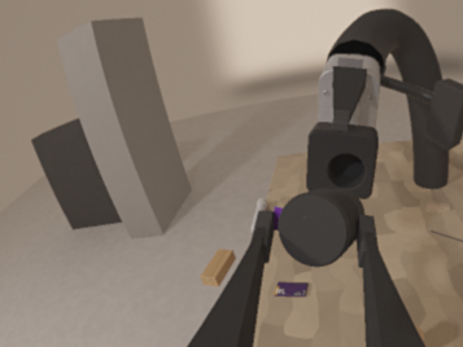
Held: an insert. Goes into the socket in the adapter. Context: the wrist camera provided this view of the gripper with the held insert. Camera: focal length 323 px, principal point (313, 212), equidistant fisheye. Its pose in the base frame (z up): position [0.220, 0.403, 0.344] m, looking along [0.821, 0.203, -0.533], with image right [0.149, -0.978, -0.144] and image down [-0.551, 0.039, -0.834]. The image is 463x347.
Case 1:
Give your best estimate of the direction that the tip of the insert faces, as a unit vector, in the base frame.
[0.90, -0.14, -0.42]
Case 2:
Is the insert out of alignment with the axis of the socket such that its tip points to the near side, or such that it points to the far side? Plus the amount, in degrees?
18° to the far side
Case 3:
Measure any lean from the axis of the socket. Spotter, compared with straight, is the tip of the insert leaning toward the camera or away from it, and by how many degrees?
Away from the camera, 18°
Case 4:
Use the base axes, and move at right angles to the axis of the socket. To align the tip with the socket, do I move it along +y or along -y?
+y
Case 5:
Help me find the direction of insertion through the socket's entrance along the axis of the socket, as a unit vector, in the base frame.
[1.00, 0.00, -0.08]
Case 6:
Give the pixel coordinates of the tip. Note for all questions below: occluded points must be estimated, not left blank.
(340, 213)
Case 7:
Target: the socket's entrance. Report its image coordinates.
(346, 171)
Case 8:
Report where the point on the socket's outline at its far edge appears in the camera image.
(343, 188)
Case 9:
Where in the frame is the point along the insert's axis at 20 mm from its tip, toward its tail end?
(329, 220)
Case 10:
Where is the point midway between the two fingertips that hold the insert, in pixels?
(315, 221)
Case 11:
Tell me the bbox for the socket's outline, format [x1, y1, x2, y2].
[327, 153, 365, 189]
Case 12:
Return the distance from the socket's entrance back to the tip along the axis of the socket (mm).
66
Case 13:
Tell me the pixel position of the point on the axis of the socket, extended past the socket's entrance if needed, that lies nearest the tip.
(337, 218)
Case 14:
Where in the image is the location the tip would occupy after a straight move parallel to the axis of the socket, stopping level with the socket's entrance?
(348, 167)
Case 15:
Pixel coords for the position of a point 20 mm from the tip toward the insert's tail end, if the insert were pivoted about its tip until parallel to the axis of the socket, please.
(337, 234)
